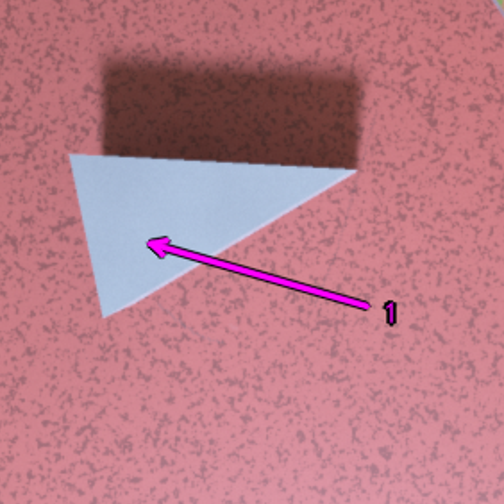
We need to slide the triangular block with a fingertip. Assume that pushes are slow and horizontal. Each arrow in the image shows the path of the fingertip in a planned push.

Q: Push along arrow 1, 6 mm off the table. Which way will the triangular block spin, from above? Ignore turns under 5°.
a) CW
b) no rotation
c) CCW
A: a
